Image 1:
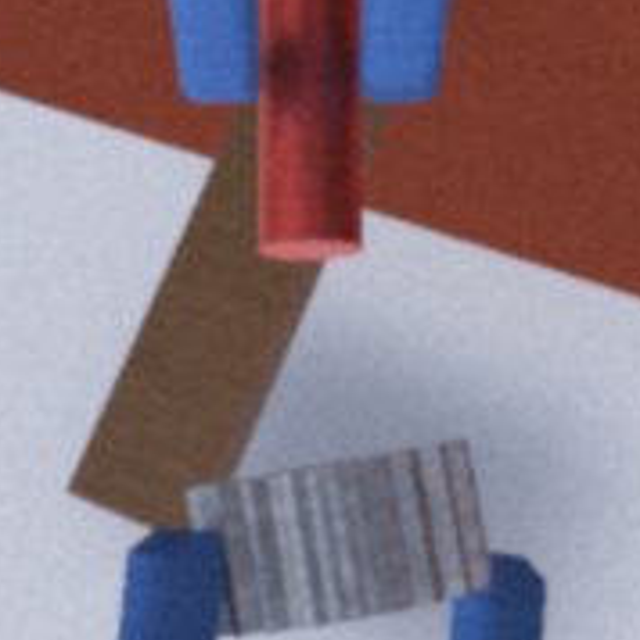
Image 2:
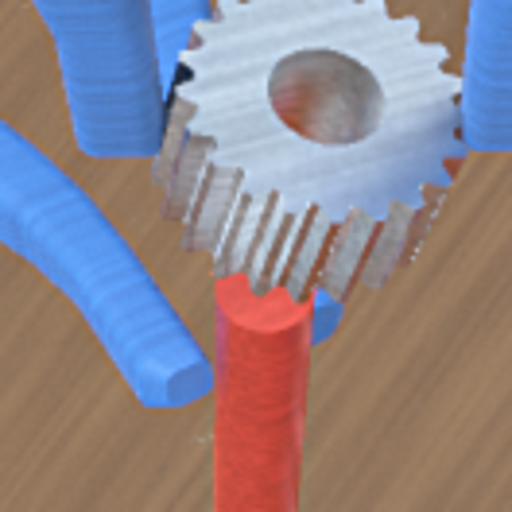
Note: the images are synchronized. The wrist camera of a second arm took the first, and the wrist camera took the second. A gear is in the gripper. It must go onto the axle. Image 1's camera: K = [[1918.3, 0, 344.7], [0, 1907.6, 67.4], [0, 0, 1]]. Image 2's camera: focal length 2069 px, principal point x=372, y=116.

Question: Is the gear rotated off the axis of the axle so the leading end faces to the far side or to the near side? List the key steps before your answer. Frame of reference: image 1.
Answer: If it were straight, the gear would be seen about 86° from end-on
It's seen about 91° from end-on
Its rear end leans 91 - 86 = 5° to the far side, so its leading end points to the near side
Final answer: Near side

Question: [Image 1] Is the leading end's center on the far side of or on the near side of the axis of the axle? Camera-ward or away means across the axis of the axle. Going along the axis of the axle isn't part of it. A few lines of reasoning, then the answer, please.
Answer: Image 1: leading end at x=327, y=464, axle at x=311, y=250
Image 2: leading end at x=292, y=181, axle at x=265, y=288
Let g be the gap along the axis, d the offset away from image 1's camera, and s the offset to the right in image 1
s ≈ 1.3 mm
In image 1 it looks 18.2 mm out along the axis: 0.98 g + 0.19 d = 18.2
In image 2 it looks 9.1 mm out along the axis: 0.53 g - 0.73 d + 0.43 s = 9.1
Solving: g = 18.3 mm, d = 1.6 mm
Final answer: Far side

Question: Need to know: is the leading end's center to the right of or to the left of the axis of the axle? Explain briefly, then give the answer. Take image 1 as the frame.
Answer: Leading end at x=327, y=464, axle at x=311, y=250
Gap along the axis ≈ 18.3 mm
Pushed straight on, it lands at x=325, y=253
Its miss has a component of 14.5 px right
Scale that way ≈ 11.45 px/mm
Offset = 14.5 / 11.45 = 1.3 mm
Final answer: Right

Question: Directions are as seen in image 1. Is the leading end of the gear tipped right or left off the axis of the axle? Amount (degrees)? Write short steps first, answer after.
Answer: Leading end at x=327, y=464
10 mm back along its center line: x=347, y=582
If it were straight, that would be at x=327, y=585
The difference has a component of 20.2 px right
At about 11.92 px/mm, that's 20.2 / 11.92 = 1.7 mm
Its rear end leans asin(1.7 / 10) = 10° that way, so its leading end points left
Final answer: Left, 10°

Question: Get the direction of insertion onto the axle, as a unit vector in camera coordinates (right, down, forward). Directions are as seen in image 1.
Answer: [-0.01, -0.96, 0.28]

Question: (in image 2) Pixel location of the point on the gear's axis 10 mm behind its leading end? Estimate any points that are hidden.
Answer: x=320, y=111

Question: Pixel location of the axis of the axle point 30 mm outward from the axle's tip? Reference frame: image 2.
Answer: x=274, y=89

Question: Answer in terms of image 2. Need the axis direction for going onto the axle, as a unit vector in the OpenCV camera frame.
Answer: [-0.07, 0.60, 0.80]

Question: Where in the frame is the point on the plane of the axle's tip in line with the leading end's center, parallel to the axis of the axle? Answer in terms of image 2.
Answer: x=285, y=295
